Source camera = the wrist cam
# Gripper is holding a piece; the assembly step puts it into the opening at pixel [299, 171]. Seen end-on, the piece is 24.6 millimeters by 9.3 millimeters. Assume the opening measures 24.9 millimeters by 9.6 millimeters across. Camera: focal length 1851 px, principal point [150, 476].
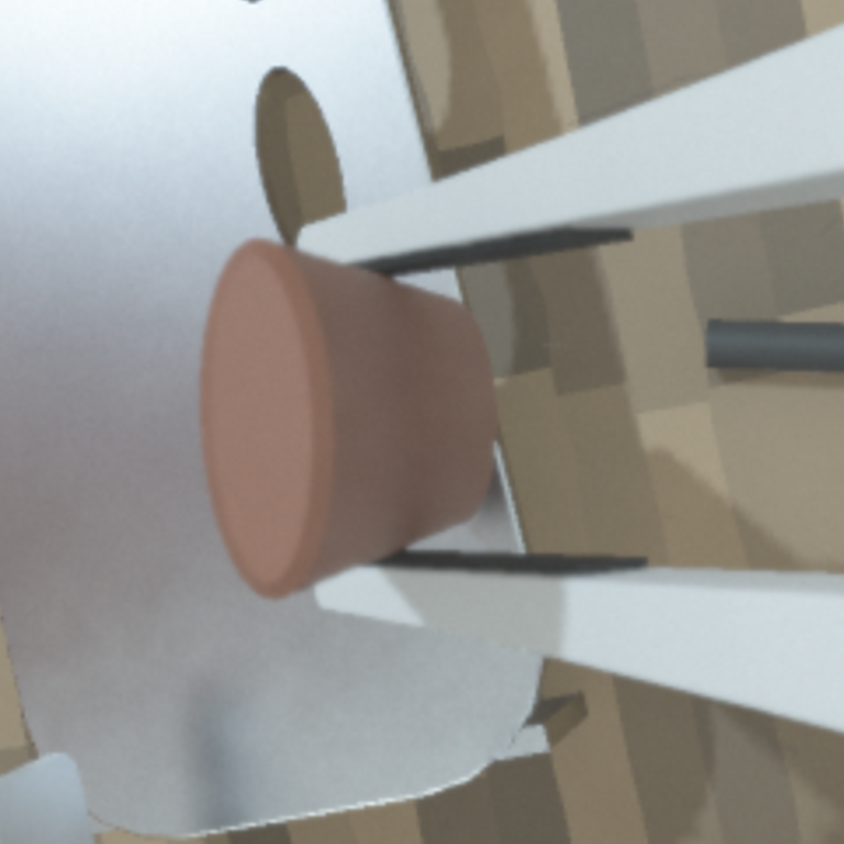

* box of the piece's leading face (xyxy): [423, 312, 487, 509]
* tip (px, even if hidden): [455, 410]
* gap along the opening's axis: 2.9 mm
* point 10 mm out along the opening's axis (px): [270, 161]
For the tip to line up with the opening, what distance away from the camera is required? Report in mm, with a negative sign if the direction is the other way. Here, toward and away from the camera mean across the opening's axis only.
23.9
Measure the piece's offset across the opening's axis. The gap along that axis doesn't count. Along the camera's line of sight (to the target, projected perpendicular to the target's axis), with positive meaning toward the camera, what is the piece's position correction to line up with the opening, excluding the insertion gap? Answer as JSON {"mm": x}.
{"mm": -23.9}
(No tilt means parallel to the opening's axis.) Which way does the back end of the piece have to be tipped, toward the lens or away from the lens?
Away from the lens
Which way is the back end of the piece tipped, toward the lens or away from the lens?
Toward the lens
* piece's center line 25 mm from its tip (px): [414, 412]
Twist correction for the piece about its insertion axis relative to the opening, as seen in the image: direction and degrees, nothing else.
counterclockwise 11.5°
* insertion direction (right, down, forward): [0.40, -0.04, 0.92]
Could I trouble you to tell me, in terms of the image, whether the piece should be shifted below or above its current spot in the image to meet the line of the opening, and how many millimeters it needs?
Above, 23.0 mm
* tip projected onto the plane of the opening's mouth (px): [461, 410]
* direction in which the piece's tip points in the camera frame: [0.31, -0.04, 0.95]
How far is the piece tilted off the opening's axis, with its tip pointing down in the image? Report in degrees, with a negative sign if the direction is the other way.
1.1
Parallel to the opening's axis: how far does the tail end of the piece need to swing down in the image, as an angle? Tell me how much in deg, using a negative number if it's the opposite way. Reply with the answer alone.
1.1
